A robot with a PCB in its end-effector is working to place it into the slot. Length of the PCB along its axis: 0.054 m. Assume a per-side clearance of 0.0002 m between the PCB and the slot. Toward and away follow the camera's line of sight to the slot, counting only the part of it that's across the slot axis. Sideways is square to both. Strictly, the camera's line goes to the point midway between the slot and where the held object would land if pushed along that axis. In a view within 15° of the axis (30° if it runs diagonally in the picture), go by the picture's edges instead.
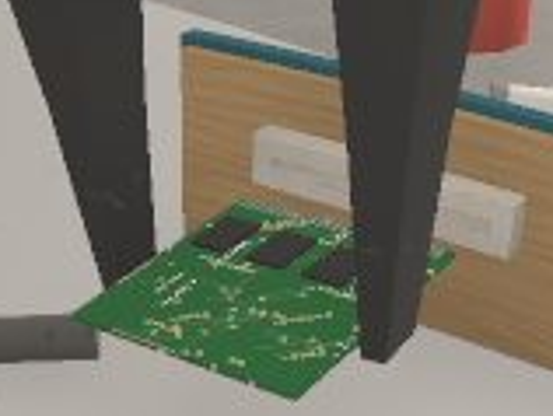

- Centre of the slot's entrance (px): [375, 194]
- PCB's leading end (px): [344, 225]
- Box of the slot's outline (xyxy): [271, 160, 487, 232]
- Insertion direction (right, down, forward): [0.54, -0.48, 0.69]
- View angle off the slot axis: 36°
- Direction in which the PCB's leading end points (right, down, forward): [0.60, -0.51, 0.62]
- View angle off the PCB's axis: 44°
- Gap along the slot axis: 13.6 mm
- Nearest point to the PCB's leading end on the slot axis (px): [344, 217]
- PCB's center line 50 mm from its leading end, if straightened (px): [205, 334]
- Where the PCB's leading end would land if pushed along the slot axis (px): [374, 201]
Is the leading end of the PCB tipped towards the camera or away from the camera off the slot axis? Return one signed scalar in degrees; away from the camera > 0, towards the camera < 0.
-6
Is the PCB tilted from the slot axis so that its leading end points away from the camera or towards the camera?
Towards
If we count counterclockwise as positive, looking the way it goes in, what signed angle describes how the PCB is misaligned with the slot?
6°
